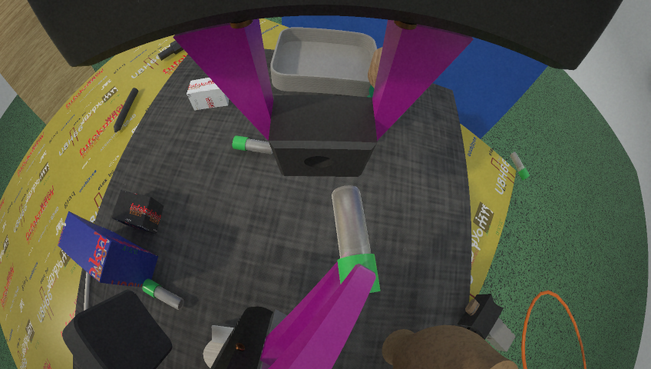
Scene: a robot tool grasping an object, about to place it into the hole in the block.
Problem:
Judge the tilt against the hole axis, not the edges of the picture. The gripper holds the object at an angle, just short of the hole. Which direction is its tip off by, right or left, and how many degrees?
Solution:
Left, 7 degrees

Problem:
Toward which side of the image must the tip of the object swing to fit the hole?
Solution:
Right

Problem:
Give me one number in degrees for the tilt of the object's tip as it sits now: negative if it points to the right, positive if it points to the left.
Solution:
+7°

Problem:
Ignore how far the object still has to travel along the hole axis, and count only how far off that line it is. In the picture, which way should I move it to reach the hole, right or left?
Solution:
left

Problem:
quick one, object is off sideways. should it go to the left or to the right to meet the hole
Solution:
to the left

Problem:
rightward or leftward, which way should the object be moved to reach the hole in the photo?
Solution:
leftward

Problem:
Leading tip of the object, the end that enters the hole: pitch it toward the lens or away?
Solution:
Toward the lens

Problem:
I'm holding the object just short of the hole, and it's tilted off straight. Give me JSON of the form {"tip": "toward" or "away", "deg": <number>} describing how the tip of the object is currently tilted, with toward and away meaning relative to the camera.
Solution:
{"tip": "away", "deg": 9}

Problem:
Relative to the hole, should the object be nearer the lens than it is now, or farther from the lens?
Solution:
Nearer

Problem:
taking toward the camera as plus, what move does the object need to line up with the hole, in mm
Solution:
+2.1 mm
